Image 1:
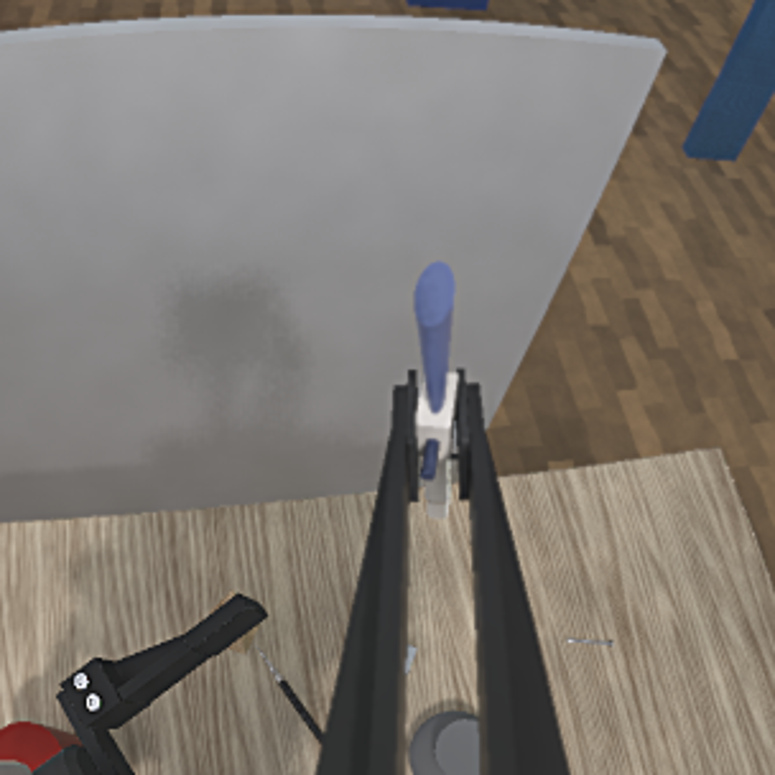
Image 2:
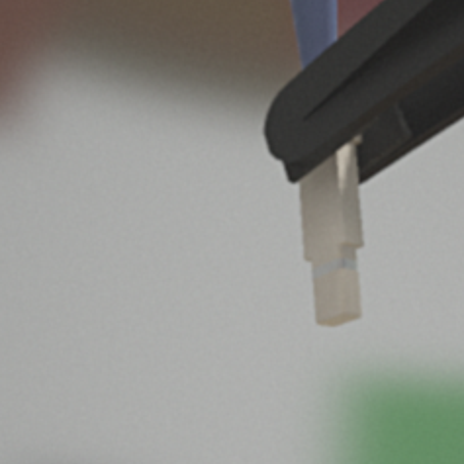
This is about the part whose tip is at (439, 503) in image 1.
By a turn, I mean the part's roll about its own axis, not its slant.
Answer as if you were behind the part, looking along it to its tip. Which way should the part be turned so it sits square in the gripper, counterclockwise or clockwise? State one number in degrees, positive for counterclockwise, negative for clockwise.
+8.8
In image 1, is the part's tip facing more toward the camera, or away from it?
away
